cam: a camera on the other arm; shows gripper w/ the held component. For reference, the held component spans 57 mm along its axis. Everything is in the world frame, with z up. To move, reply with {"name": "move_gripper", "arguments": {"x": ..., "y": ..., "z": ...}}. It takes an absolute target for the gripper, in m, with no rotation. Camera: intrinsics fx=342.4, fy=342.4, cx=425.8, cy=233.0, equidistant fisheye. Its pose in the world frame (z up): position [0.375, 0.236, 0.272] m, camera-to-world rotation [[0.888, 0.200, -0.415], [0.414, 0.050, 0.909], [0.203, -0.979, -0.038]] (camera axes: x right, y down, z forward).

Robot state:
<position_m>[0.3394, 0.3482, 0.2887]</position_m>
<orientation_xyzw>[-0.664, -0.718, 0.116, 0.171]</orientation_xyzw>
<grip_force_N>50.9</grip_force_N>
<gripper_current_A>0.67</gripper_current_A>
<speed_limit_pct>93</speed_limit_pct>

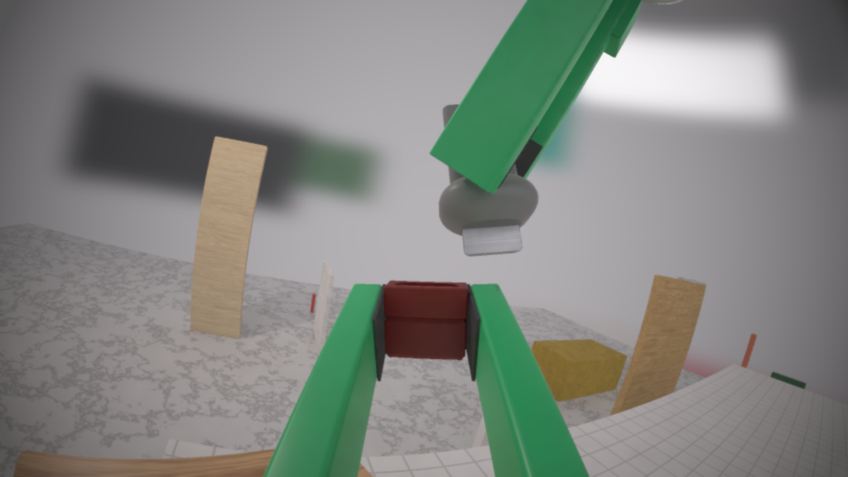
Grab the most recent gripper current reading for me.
0.67 A
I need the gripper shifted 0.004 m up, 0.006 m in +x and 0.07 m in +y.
{"name": "move_gripper", "arguments": {"x": 0.3454, "y": 0.4182, "z": 0.2927}}
